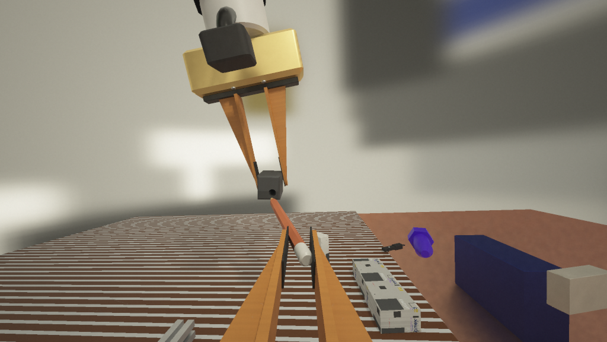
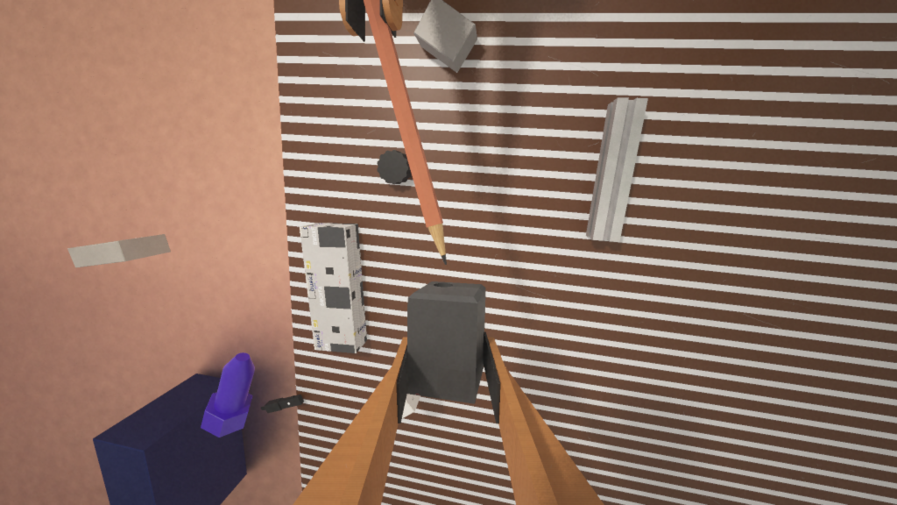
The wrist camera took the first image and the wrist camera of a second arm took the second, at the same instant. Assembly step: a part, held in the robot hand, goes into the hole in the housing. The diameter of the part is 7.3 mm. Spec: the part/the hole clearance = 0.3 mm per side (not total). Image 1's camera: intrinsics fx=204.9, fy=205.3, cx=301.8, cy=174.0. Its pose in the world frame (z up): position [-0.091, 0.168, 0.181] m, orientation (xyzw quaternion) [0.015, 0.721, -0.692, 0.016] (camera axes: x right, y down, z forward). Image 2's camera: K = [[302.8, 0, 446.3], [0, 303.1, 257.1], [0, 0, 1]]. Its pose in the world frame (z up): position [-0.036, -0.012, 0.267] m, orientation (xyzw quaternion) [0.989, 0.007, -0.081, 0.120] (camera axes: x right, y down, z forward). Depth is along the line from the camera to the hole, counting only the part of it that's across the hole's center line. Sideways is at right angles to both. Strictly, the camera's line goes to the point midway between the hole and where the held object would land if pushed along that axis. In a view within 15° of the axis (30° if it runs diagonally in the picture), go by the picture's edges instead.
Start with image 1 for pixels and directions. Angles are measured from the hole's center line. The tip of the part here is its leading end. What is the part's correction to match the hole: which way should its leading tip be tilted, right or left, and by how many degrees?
Right, 13 degrees
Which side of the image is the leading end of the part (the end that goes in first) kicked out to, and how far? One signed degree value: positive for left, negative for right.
13°
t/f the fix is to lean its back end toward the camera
false
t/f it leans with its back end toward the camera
true
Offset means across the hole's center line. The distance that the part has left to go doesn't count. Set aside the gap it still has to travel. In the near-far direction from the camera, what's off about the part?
It's too far from the camera.
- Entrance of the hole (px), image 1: [272, 192]
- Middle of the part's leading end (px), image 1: [271, 197]
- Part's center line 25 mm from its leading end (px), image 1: [274, 204]
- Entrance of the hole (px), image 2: [443, 285]
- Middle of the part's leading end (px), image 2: [445, 264]
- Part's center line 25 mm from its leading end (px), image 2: [429, 204]
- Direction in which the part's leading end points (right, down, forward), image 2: [0.26, 0.96, 0.08]
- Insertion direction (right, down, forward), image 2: [-0.02, 0.99, 0.10]
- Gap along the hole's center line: 8 mm
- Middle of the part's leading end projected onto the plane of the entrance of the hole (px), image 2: [445, 283]
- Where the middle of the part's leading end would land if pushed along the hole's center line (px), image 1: [272, 195]
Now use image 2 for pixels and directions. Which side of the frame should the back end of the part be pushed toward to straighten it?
Right
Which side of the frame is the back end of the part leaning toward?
Left
